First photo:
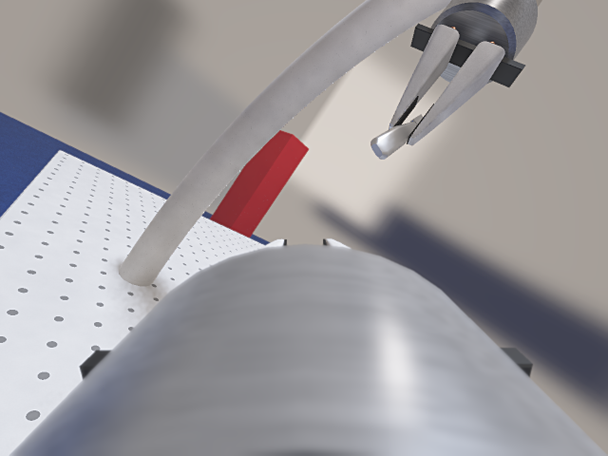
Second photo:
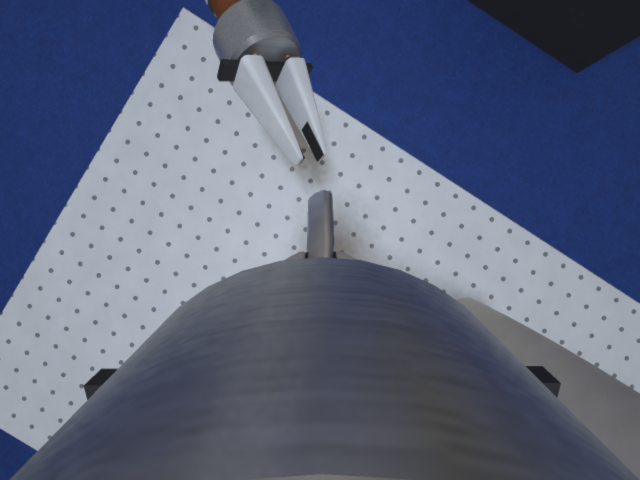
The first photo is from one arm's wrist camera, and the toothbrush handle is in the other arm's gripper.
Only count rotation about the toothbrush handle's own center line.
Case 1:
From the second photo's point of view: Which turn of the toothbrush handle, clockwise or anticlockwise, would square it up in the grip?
clockwise
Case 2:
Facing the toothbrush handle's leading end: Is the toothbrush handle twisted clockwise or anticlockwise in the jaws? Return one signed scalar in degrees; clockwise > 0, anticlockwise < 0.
29
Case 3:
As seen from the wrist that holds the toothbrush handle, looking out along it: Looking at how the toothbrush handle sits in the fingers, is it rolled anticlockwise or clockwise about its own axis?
anticlockwise
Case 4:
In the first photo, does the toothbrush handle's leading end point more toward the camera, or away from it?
toward
